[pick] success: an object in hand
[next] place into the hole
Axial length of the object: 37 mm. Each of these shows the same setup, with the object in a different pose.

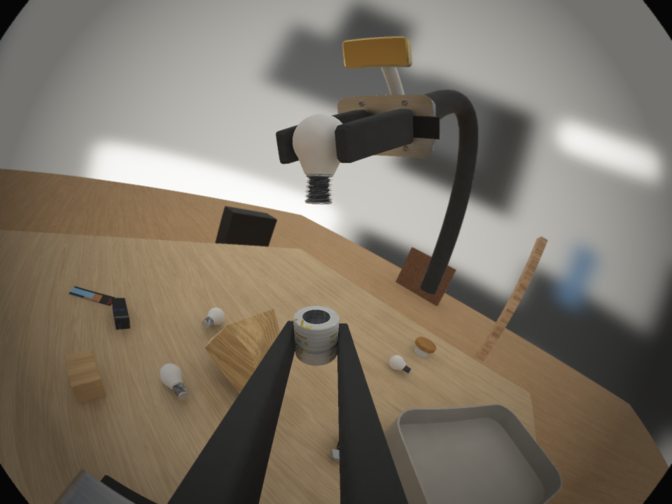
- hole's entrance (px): (316, 316)

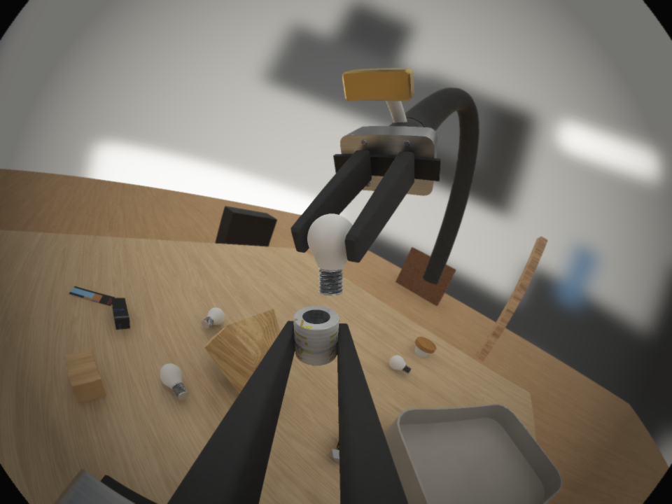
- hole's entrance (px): (316, 316)

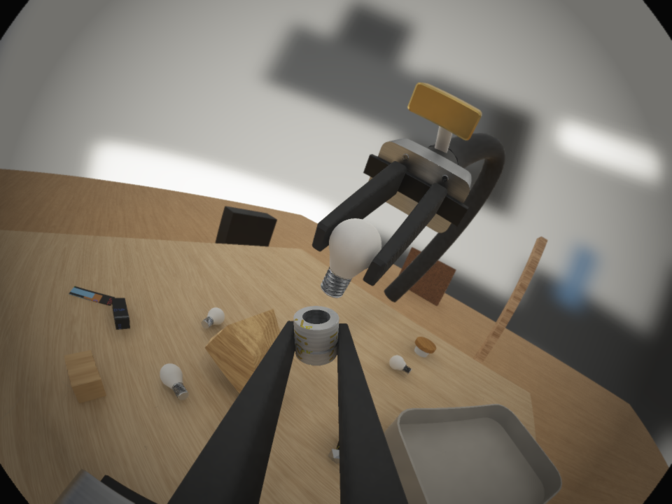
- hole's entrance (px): (316, 316)

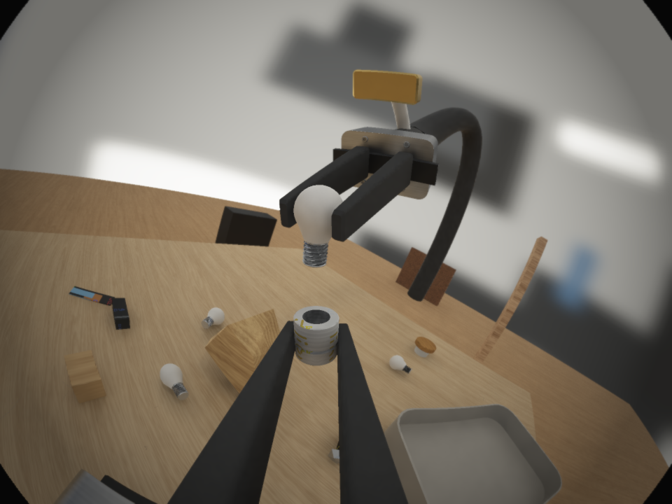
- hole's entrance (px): (316, 316)

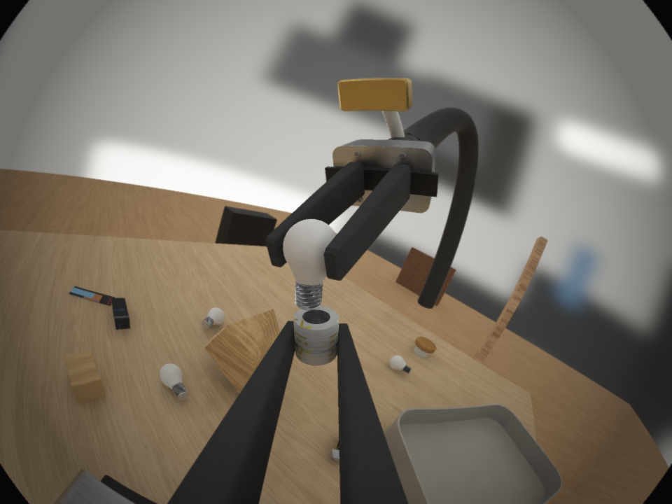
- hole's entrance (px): (316, 316)

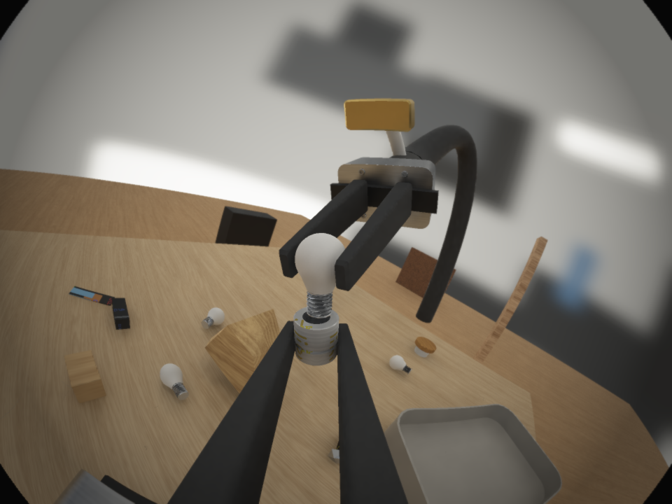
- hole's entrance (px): (316, 316)

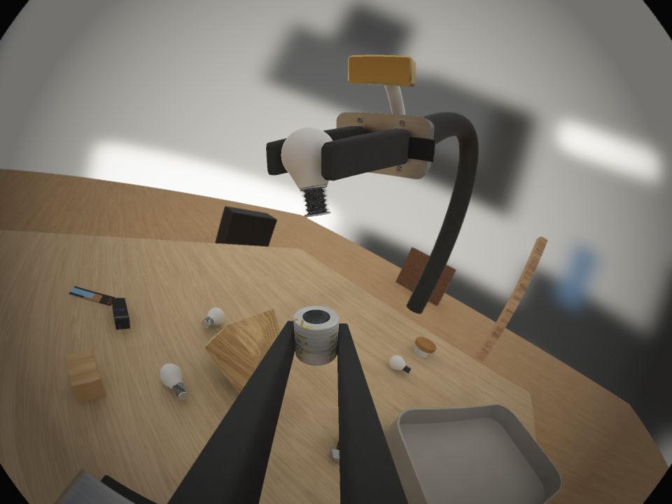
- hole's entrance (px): (316, 316)

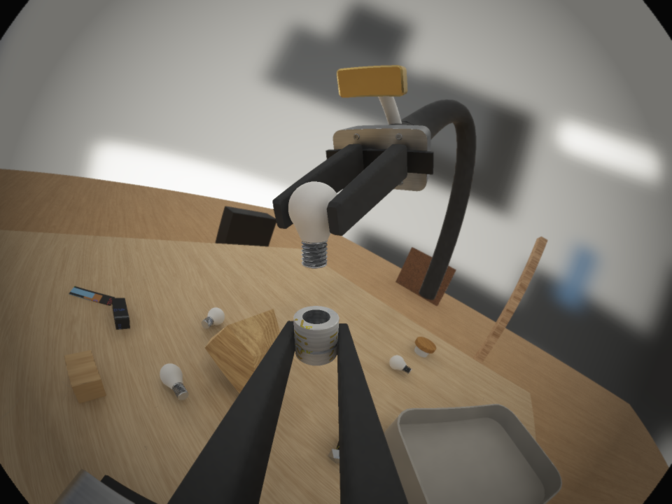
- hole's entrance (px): (316, 316)
